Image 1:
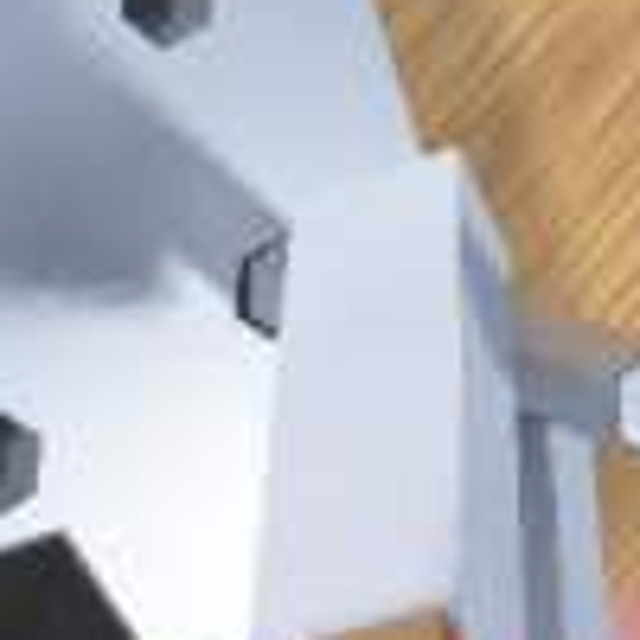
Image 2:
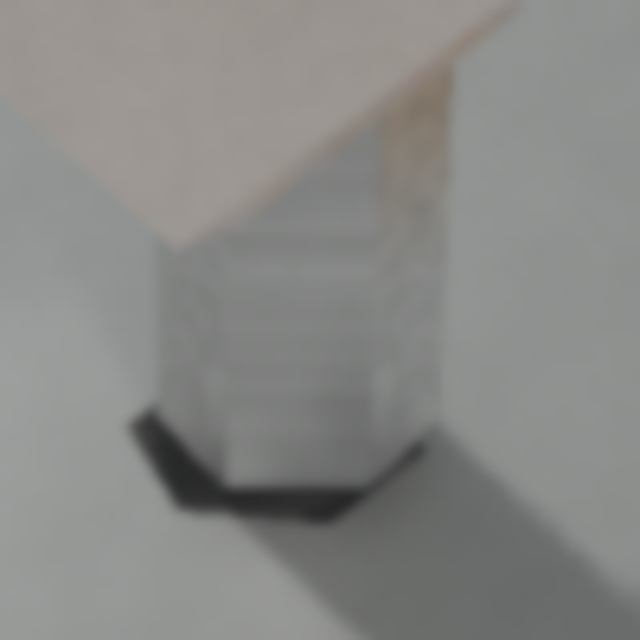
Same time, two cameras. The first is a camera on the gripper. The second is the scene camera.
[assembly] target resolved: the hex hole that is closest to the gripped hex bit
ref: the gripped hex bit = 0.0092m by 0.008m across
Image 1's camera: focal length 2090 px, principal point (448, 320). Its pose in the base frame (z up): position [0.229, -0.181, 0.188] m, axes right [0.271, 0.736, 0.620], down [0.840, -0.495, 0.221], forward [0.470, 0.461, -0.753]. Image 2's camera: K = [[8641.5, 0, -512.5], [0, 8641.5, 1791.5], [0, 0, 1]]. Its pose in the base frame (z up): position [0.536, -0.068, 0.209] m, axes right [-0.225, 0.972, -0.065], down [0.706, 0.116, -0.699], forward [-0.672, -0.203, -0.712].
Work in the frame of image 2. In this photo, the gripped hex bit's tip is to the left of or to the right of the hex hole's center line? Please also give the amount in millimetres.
1 mm right
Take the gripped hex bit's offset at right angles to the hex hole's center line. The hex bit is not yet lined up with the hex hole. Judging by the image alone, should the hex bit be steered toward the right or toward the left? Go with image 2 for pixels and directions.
Toward the left
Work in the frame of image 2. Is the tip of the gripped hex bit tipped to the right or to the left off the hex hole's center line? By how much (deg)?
1° left
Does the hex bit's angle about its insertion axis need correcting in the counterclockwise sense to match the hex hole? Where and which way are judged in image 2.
No.
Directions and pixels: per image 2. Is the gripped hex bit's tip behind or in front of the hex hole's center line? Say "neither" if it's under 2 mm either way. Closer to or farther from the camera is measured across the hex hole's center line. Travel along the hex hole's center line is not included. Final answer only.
neither
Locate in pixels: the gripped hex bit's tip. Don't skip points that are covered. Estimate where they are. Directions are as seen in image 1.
(284, 282)
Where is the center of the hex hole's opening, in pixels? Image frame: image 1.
(277, 288)
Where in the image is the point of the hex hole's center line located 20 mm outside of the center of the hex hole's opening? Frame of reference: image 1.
(414, 339)
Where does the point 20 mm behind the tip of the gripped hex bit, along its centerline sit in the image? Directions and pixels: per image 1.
(422, 326)
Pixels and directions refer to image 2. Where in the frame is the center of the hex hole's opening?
(275, 438)
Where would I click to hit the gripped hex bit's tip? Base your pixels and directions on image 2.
(298, 428)
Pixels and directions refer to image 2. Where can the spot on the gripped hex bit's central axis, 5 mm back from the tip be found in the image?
(301, 300)
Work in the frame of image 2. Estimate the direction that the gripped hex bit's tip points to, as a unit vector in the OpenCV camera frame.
[0.05, 0.72, 0.70]
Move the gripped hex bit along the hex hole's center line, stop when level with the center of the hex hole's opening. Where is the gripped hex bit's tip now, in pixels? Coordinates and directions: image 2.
(298, 435)
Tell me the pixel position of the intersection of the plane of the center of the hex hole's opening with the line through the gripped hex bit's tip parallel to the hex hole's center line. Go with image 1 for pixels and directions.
(282, 282)
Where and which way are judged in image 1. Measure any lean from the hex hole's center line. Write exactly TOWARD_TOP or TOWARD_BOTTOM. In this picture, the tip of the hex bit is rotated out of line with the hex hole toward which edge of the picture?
TOWARD_BOTTOM
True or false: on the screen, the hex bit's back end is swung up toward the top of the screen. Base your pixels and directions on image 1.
True
